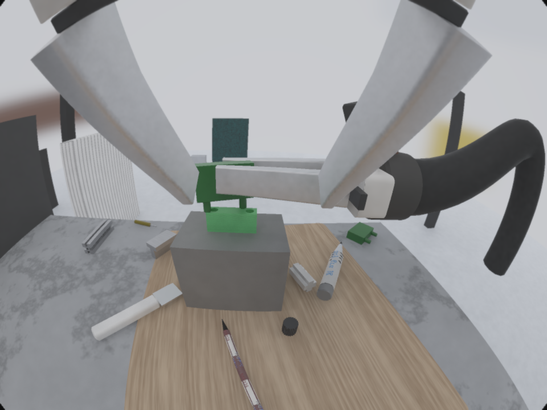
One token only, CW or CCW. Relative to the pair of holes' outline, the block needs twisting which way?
CW
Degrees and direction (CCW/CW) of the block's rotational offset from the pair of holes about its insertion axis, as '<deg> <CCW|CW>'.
16.1 CCW
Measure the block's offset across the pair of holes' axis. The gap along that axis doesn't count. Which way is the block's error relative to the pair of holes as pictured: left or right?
Left
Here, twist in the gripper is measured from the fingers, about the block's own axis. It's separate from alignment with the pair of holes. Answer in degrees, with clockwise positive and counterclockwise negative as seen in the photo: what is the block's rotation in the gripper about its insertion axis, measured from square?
-17.3°
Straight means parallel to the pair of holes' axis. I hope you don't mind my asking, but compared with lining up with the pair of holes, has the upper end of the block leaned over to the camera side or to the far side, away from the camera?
Far side
